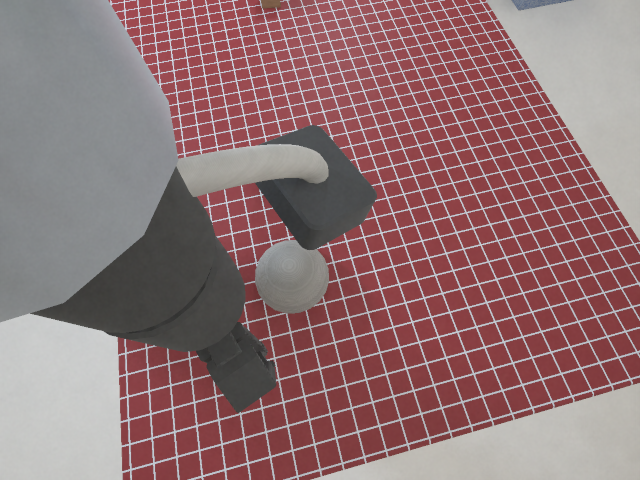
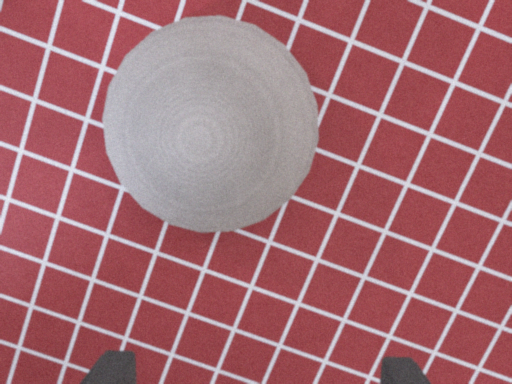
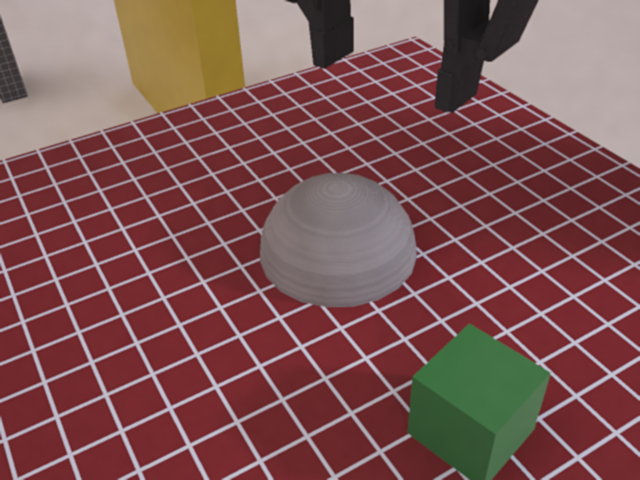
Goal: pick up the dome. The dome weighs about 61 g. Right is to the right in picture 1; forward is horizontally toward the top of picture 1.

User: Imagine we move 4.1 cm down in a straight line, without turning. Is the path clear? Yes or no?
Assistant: Yes
